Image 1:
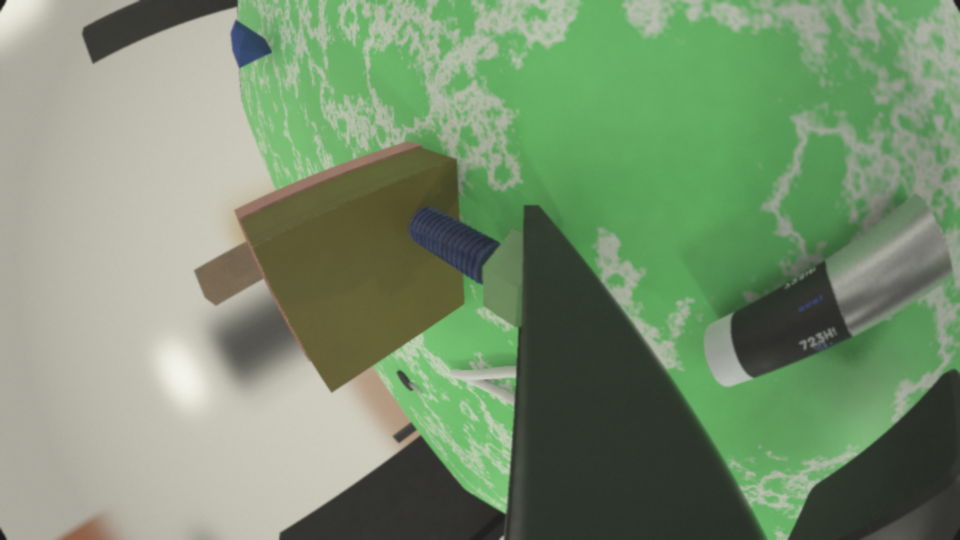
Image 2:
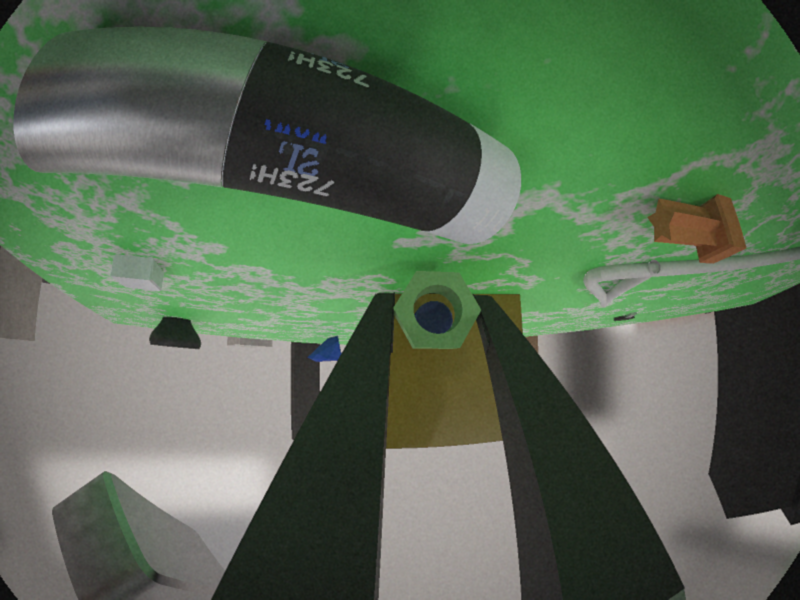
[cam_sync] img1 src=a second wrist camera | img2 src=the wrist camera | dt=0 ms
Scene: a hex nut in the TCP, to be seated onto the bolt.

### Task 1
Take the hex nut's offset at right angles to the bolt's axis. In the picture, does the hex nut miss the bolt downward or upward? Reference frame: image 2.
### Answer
It misses upward in the picture.
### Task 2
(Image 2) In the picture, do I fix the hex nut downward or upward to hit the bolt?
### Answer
Fix it downward in the picture.
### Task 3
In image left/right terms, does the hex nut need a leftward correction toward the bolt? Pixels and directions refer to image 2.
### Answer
No
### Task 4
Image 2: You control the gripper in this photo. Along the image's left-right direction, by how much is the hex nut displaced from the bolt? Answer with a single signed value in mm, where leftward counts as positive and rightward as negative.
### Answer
+1.8 mm
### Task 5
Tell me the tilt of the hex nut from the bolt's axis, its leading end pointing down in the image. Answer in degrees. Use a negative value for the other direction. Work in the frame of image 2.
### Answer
-1
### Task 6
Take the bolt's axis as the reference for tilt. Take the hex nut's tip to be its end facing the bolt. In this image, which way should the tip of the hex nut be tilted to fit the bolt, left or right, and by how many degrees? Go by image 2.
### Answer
Left, 2 degrees
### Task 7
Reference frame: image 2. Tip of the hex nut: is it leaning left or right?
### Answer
Right.
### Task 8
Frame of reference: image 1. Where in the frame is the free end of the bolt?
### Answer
x=492, y=265
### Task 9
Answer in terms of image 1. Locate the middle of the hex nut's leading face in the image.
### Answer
x=511, y=269
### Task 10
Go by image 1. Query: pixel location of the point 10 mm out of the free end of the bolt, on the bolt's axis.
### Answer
x=515, y=278
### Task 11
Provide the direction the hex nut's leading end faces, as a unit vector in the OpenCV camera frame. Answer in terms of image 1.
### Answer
[-0.69, -0.42, 0.59]
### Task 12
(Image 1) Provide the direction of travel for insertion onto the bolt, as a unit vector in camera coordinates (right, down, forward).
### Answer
[-0.70, -0.44, 0.56]
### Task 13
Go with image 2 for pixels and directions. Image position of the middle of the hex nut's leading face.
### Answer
x=433, y=314
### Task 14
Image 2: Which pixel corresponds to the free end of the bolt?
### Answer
x=434, y=319
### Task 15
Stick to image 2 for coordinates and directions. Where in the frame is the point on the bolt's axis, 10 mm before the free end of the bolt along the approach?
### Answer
x=439, y=315
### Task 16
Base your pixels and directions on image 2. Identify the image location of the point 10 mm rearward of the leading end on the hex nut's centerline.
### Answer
x=436, y=310
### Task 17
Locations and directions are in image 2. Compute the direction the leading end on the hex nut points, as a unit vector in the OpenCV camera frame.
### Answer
[0.01, 0.17, 0.98]
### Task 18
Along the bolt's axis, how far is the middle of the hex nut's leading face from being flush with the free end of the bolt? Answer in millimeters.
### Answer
7.3 mm
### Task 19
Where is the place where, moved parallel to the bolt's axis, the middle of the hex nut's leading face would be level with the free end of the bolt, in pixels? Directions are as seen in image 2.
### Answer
x=429, y=317
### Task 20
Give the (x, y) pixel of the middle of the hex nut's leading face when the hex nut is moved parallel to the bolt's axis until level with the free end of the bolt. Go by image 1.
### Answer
x=494, y=259
